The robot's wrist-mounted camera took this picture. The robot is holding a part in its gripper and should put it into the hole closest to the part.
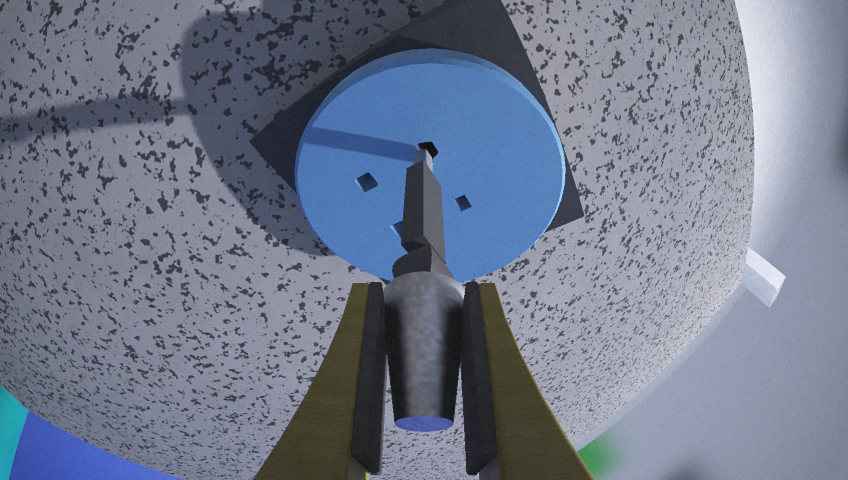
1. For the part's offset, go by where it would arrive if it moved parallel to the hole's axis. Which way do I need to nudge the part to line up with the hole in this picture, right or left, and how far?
Right, 2 mm
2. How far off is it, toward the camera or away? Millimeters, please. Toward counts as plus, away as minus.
-2 mm
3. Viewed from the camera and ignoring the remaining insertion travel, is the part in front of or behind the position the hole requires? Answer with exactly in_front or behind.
behind
